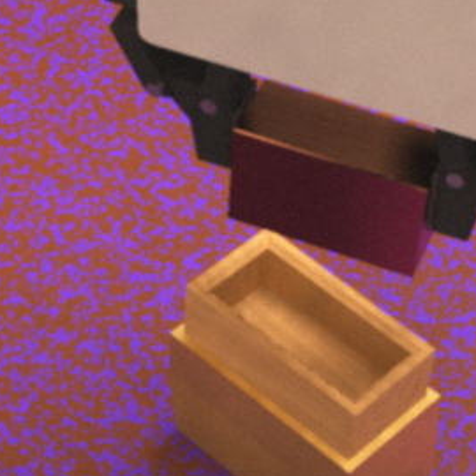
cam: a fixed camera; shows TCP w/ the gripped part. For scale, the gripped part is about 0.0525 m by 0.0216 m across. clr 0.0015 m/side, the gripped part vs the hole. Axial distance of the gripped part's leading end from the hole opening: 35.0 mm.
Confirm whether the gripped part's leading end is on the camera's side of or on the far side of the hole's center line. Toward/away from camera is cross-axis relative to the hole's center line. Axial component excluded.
Far side
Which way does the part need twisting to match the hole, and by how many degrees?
Clockwise, 22°
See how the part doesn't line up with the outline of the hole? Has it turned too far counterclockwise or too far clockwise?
counterclockwise
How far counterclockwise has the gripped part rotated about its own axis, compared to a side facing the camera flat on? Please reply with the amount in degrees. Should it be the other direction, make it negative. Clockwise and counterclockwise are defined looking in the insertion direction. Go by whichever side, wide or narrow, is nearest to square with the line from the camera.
-15
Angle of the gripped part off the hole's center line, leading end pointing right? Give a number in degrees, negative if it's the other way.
0
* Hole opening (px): [309, 317]
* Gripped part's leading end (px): [332, 221]
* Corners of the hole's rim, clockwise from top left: [208, 286], [268, 243], [412, 349], [354, 396]
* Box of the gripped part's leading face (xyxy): [227, 167, 437, 279]
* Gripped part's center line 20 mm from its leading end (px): [339, 168]
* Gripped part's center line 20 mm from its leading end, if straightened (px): [339, 168]
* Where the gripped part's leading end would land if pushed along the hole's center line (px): [321, 307]
